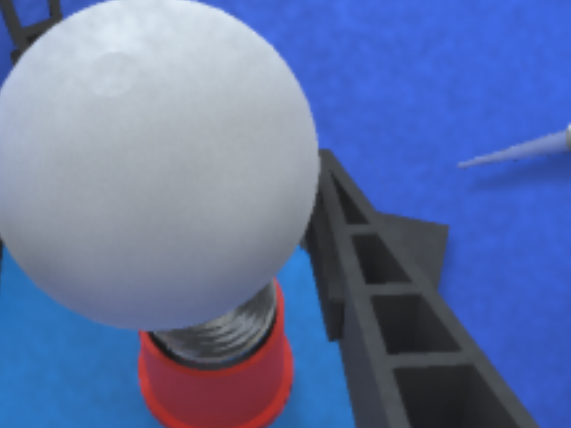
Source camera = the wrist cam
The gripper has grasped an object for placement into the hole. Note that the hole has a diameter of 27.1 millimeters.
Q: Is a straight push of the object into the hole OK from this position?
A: No. Swing the object's tail end 7.6 deg right and 3.8 deg to the far side, pivoting on its lower end. Move the object 1 mm left and 1 mm to the far side. Then push it straight in.
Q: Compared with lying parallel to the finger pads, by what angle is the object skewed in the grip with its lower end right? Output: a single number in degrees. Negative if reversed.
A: 11.6
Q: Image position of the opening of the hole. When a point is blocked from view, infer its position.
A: [209, 308]
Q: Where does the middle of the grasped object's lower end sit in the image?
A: [212, 304]
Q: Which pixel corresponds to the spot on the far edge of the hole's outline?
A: [204, 249]
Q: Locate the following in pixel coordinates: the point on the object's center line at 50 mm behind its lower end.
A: [161, 185]
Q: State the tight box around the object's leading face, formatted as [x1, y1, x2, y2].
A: [154, 249, 272, 361]
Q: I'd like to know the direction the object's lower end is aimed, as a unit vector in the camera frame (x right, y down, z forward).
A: [0.21, 0.48, 0.85]
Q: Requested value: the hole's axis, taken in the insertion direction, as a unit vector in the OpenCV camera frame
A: [0.08, 0.55, 0.83]
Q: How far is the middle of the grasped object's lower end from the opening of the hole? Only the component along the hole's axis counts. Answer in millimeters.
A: 4 mm
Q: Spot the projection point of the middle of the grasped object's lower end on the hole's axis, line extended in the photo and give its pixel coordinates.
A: [208, 297]
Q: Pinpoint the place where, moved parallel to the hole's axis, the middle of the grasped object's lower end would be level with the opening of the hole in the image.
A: [213, 314]
